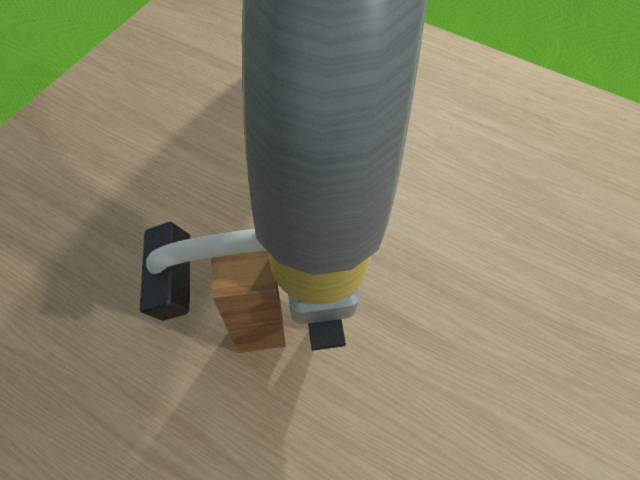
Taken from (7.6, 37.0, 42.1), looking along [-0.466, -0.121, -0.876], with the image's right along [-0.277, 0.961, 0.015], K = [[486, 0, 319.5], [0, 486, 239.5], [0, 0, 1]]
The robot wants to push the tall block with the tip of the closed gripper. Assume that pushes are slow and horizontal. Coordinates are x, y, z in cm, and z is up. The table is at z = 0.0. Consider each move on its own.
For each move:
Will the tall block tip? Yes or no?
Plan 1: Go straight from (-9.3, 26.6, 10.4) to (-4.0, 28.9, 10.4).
Yes
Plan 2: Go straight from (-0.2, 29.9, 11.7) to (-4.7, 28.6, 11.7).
Yes
